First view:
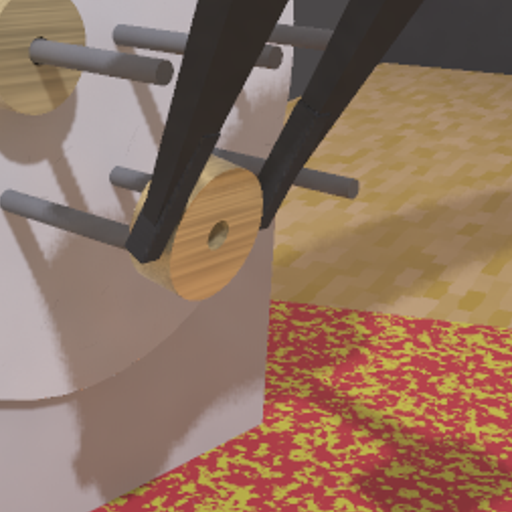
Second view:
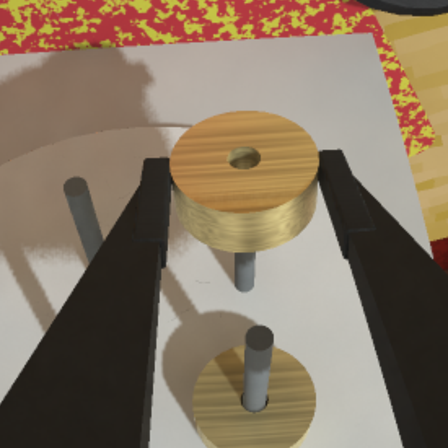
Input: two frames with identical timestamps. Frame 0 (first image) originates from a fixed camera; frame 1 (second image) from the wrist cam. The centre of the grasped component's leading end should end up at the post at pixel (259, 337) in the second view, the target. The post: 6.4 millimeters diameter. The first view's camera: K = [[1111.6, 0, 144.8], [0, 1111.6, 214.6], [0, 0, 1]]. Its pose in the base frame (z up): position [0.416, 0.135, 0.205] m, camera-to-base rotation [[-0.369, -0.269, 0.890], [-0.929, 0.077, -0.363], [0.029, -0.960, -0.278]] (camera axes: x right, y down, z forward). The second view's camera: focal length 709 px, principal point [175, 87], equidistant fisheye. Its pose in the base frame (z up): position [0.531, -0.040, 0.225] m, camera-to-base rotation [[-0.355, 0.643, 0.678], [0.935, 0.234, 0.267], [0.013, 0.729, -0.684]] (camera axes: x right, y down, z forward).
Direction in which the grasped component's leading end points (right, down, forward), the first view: [-0.73, -0.36, 0.58]
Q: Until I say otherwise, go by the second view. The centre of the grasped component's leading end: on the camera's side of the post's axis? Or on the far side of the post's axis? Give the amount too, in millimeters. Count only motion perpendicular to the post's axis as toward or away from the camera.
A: 34.5 mm to the far side
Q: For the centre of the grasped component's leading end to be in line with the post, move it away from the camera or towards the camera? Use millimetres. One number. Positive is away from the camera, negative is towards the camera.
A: -34.5
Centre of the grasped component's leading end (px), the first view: [176, 214]
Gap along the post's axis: 4.7 mm
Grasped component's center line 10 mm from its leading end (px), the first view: [206, 229]
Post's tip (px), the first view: [164, 72]
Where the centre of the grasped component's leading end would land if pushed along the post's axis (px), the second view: [245, 209]
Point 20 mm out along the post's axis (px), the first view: [229, 84]
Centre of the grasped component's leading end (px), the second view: [245, 198]
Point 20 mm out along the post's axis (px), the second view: [262, 299]
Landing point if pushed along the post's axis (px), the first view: [162, 210]
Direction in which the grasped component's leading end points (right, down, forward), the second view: [0.10, 0.79, 0.60]
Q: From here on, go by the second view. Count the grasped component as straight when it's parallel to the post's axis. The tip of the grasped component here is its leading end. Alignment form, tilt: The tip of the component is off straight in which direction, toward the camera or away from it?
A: The tip is off straight by 9° toward the camera.
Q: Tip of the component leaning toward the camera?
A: Yes
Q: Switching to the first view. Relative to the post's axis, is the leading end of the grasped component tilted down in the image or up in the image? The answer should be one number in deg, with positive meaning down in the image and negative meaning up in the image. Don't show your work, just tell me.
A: -9
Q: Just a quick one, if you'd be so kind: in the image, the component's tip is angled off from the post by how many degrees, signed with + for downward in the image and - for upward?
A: -9°
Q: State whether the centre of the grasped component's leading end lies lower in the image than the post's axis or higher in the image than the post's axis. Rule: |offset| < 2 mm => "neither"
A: Lower
